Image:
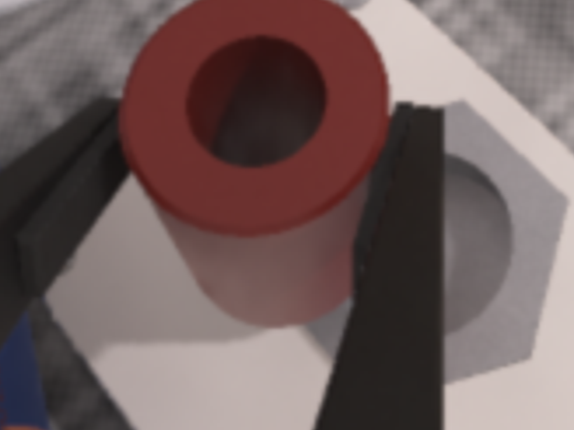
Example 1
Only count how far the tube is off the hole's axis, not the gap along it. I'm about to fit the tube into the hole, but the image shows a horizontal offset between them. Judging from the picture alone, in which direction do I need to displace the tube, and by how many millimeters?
Right, 17 mm.

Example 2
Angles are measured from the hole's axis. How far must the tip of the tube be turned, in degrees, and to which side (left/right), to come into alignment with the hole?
12.1 degrees, right
